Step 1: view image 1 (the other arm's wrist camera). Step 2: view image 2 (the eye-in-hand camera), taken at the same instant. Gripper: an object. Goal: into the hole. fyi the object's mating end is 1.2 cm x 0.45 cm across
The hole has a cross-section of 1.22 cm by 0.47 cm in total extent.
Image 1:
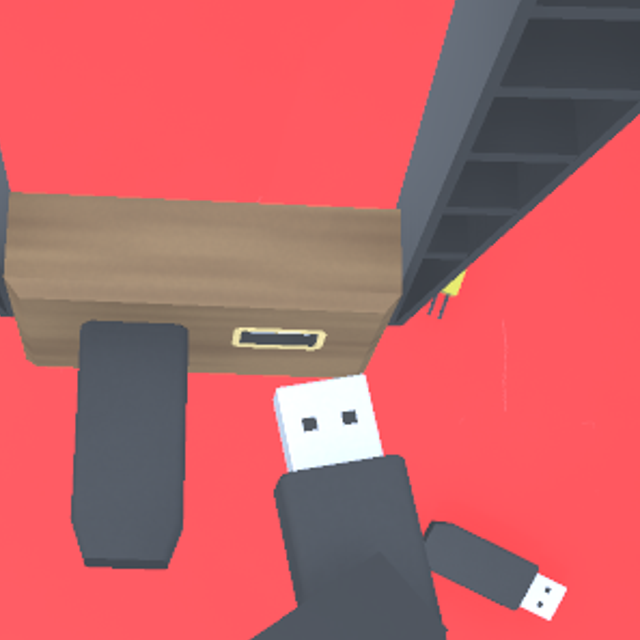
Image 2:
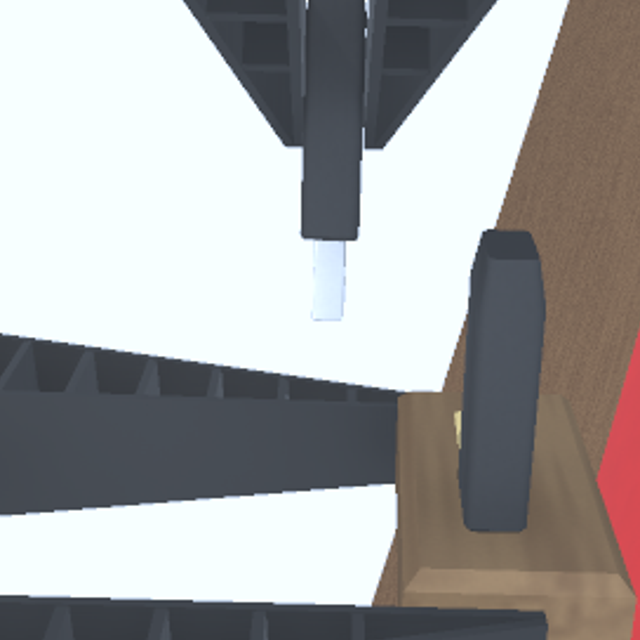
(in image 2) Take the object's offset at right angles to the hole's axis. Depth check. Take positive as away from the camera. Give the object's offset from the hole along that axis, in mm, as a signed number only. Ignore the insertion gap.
+1.9

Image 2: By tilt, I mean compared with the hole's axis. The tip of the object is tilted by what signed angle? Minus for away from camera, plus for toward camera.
+12°

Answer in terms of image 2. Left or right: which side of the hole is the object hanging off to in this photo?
left
